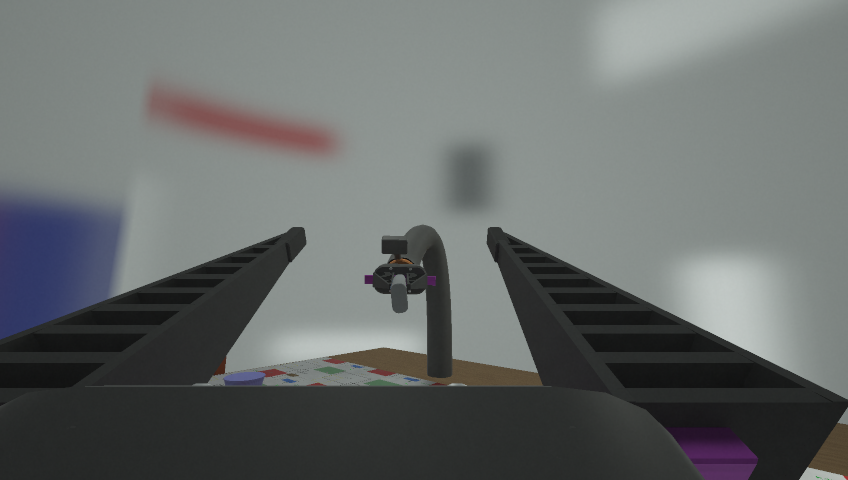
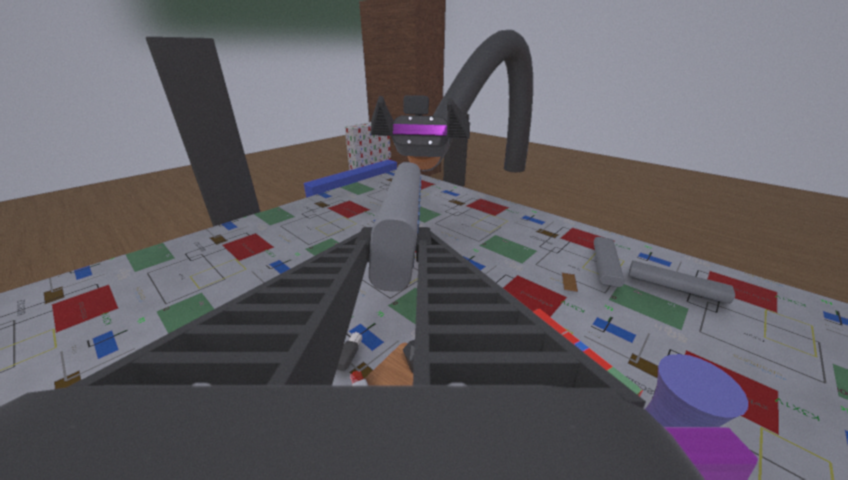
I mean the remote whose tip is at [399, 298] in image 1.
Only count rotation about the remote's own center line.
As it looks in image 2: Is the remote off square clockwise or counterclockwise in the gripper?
clockwise
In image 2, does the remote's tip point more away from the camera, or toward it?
away
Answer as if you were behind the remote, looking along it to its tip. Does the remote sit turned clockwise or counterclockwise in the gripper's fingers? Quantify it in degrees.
7° clockwise
